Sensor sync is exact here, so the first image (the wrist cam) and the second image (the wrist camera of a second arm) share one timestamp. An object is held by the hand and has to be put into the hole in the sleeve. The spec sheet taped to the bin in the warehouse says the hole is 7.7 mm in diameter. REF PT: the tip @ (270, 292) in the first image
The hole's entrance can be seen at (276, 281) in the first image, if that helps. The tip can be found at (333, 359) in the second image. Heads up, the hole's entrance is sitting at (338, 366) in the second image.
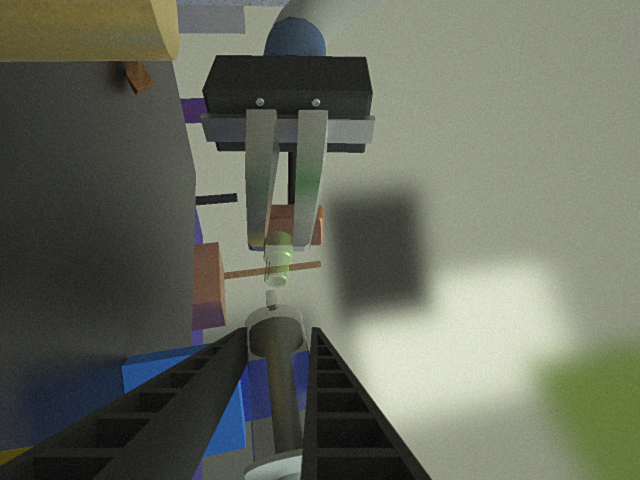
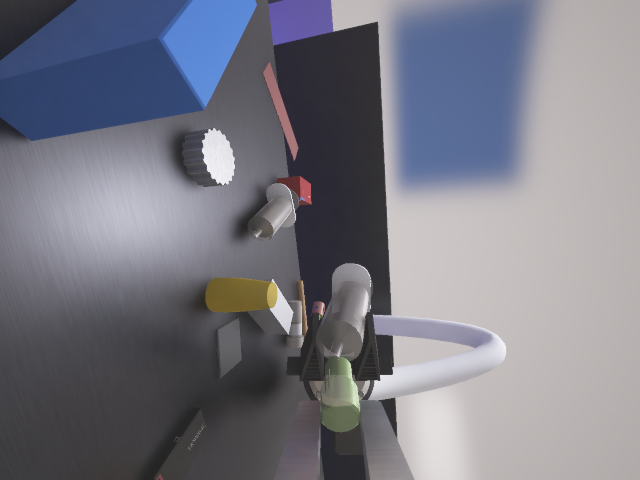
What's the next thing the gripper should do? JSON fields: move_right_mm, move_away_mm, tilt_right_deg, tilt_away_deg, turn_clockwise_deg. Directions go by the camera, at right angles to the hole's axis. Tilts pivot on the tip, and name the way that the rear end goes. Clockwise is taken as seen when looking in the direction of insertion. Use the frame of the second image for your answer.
{"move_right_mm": 1.7, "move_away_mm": -2.1, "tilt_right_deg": -11, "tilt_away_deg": -5, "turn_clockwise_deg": 0}
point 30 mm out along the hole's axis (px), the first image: (270, 347)
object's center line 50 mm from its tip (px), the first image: (285, 416)
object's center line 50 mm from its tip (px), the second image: (347, 308)
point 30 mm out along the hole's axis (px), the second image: (336, 324)
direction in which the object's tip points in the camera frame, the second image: [-0.22, 0.22, -0.95]
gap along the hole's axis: 6.9 mm
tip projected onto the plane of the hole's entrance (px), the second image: (334, 370)
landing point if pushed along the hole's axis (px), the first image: (272, 278)
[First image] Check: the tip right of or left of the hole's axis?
left
